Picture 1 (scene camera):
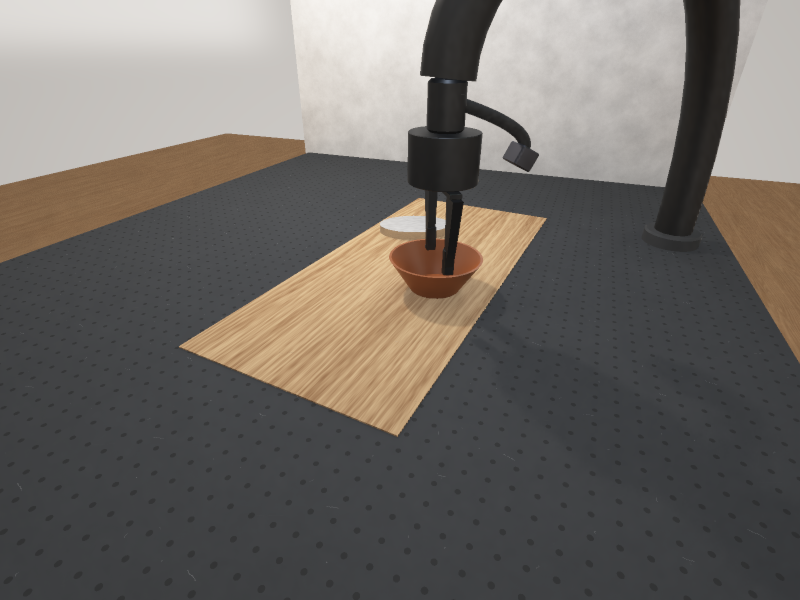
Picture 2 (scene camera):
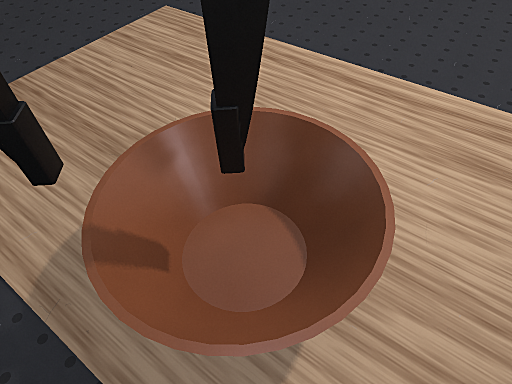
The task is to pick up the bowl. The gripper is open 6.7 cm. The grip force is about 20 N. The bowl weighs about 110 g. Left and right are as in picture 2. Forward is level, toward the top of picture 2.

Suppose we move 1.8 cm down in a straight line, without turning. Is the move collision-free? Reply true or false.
true
